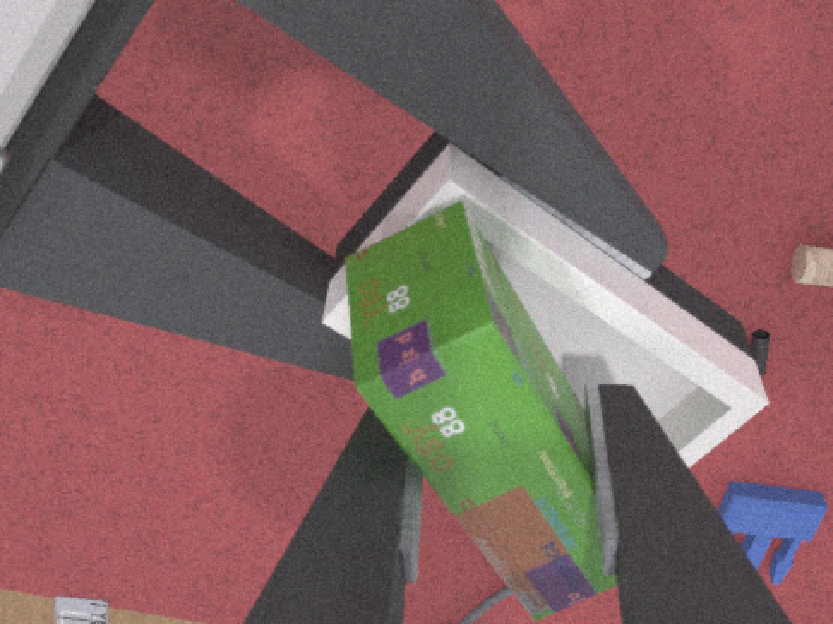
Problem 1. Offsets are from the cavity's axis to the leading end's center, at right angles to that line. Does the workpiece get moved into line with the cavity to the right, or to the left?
right
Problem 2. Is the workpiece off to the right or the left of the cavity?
It's off to the left.
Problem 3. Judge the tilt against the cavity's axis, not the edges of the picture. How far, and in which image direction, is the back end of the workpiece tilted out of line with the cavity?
8° to the right
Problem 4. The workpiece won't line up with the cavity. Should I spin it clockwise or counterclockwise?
Spin it 25° counterclockwise.
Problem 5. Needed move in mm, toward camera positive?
-5.2 mm
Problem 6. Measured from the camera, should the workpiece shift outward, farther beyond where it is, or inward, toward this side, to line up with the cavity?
Outward
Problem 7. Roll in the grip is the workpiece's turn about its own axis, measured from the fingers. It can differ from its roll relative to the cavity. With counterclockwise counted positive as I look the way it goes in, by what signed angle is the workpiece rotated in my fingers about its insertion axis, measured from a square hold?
24°
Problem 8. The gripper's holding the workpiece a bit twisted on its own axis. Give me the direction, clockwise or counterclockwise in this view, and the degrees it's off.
Counterclockwise, 24°
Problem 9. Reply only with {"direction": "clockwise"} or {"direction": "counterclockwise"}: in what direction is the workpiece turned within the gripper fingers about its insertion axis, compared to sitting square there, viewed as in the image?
{"direction": "counterclockwise"}
